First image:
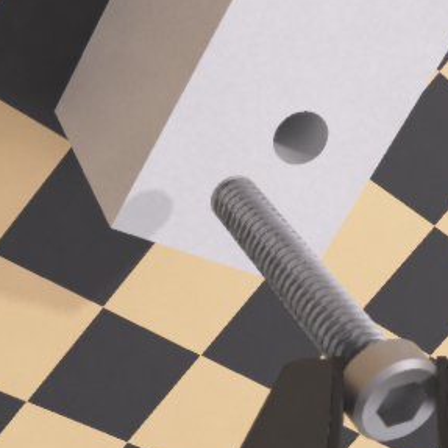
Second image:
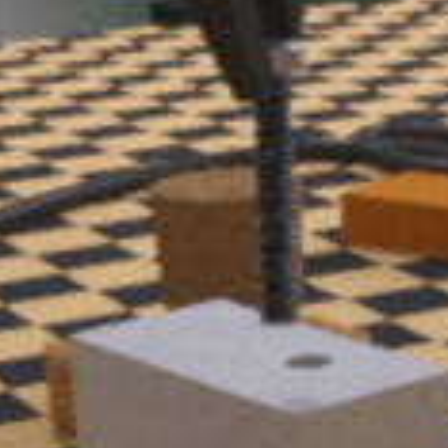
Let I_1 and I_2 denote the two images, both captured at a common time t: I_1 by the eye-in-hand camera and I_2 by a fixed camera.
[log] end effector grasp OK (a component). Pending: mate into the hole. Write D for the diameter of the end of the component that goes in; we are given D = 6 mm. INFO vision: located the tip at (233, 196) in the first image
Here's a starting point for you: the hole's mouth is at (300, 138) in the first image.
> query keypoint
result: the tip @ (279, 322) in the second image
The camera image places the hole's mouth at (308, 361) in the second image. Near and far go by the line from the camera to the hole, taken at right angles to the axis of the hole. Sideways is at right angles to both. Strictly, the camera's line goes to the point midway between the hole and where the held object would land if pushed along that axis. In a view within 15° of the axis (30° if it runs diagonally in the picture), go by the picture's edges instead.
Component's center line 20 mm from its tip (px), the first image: (306, 286)
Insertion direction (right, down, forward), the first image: [-0.41, -0.55, 0.72]
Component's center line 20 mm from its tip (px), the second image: (275, 187)
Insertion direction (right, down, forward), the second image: [0.05, 0.97, 0.24]
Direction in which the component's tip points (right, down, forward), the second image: [0.02, 0.98, 0.18]
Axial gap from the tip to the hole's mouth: 9 mm
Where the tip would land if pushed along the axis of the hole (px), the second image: (283, 385)
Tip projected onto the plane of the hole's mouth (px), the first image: (208, 159)

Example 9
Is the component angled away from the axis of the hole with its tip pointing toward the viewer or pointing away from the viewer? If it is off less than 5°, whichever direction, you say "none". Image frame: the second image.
none

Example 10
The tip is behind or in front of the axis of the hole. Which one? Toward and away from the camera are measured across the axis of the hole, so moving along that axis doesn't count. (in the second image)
In front

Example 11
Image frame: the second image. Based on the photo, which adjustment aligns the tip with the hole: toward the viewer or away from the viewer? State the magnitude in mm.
11 mm away

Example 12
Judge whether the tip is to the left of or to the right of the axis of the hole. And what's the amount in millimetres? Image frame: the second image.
4 mm left

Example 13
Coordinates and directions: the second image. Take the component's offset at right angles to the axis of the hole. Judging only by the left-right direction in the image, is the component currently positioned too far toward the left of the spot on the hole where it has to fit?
Yes

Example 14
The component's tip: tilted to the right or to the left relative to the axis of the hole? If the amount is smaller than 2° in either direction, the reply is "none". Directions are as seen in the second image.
none

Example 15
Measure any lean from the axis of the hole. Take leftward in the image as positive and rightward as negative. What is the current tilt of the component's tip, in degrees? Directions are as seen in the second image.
2°
